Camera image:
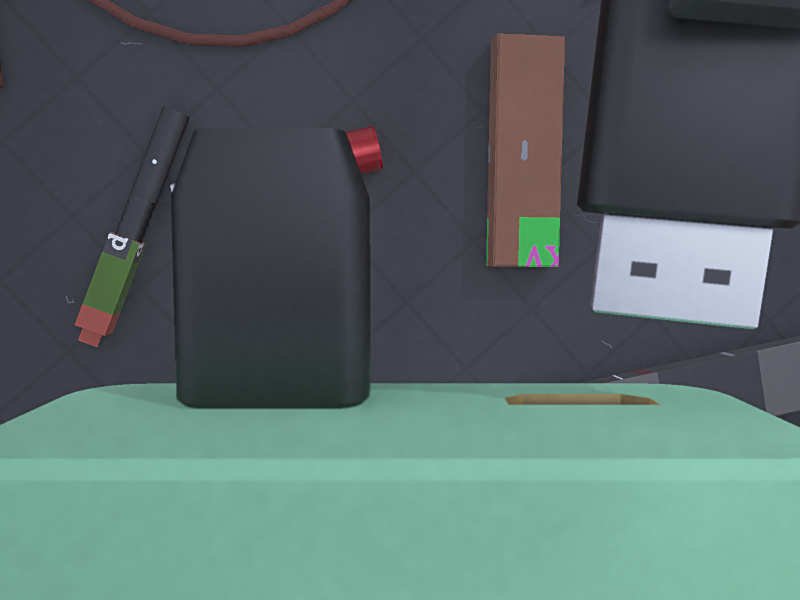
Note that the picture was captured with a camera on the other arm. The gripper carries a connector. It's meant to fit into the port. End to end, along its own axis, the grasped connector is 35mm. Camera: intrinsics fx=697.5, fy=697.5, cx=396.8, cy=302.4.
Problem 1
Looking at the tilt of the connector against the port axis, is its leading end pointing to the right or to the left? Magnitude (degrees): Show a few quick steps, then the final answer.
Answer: Leading end at (668,317)
20 mm back along its center line: (699,94)
If it were straight, that would be at (675,95)
The difference has a component of 23.5 px to the right
At about 12.14 px/mm, that's 23.5 / 12.14 = 1.9 mm
Its tail end leans asin(1.9 / 20) = 5° that way, so its leading end points to the left
Answer: Left, 5°

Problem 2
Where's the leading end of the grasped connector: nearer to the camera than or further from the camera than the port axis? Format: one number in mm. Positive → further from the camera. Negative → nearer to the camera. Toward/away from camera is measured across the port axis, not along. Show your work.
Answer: Leading end at (668,317), port at (578,399)
Gap along the axis ≈ 8.6 mm
Pushed straight in, it lands at (665,409)
Its miss has a component of 4.1 px nearer to the camera
Scale that way ≈ 2.27 px/mm
Offset = 4.1 / 2.27 = 1.8 mm
Answer: -1.8

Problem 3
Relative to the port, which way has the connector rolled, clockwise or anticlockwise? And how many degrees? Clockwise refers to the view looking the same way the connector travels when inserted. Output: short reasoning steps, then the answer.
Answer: Across its leading end, its midline runs from (590,309) to (749,326)
Matched to the port, that would run from (592,310) to (743,324)
So it's rolled about 10° clockwise
Answer: Clockwise, 10°

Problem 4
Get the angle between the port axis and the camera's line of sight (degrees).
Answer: 78°

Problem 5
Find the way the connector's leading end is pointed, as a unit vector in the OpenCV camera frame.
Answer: [-0.09, 0.99, 0.13]

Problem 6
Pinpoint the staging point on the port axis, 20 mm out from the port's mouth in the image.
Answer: (582,195)

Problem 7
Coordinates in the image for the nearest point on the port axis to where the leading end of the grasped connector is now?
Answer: (580,313)
